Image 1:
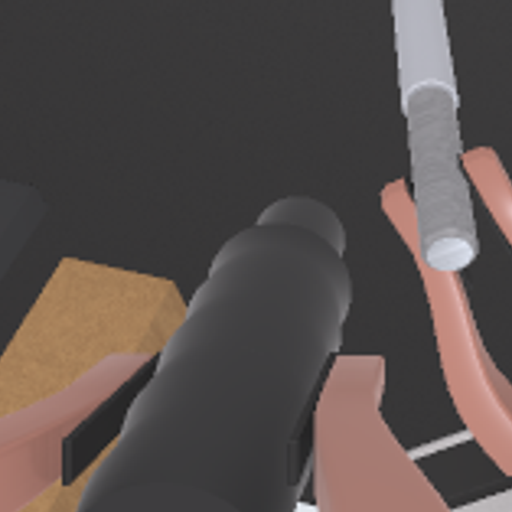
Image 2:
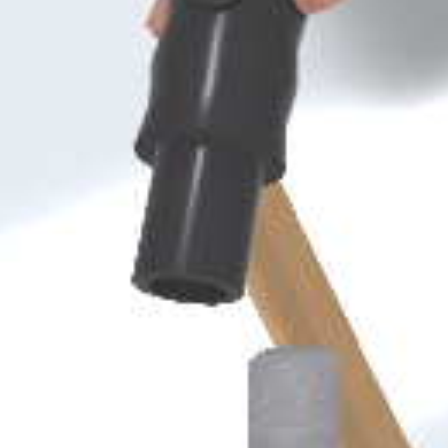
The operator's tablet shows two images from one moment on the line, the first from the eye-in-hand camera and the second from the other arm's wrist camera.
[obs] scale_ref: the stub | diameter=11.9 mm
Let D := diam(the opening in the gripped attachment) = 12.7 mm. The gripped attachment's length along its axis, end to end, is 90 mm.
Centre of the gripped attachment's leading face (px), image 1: [299, 238]
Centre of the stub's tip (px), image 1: [449, 254]
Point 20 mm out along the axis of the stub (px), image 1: [459, 329]
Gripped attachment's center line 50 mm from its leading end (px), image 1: [245, 376]
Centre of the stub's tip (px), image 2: [293, 350]
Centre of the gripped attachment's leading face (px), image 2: [187, 290]
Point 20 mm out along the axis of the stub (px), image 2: [294, 198]
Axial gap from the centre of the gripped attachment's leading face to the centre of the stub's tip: 6.4 mm
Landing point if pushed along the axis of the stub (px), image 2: [187, 331]
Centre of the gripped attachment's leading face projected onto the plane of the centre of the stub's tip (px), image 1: [300, 215]
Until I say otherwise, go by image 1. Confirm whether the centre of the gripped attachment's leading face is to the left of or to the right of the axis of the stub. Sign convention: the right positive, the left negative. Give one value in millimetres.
-29.0
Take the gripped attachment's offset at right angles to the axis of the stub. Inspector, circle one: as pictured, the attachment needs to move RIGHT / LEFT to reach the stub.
Right
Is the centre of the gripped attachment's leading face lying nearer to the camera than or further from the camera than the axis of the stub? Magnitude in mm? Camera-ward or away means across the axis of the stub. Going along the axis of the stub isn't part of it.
Nearer, 12.9 mm
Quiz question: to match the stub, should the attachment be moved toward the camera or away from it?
Away from it
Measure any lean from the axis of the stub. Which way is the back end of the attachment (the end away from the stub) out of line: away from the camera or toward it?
Toward it
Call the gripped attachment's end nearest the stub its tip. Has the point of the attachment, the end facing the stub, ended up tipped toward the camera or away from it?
Away from it
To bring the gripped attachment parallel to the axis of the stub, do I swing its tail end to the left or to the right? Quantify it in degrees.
Right, 6°
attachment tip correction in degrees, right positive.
-6
